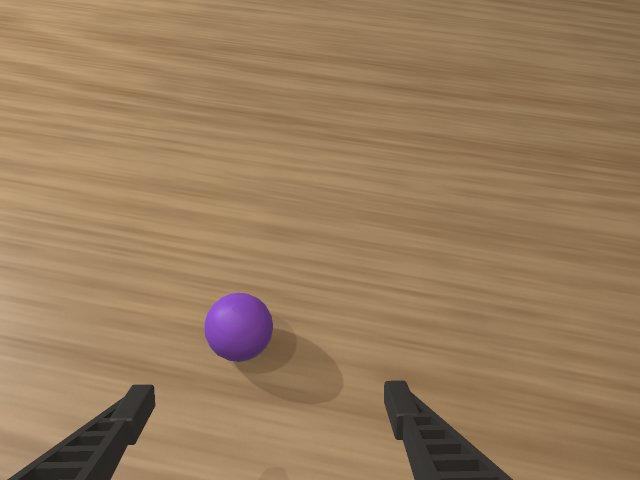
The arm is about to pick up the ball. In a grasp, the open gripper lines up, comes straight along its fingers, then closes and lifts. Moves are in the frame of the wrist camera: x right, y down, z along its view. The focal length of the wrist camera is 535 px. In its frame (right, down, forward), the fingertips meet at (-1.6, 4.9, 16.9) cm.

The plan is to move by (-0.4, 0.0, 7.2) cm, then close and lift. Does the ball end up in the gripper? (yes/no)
no
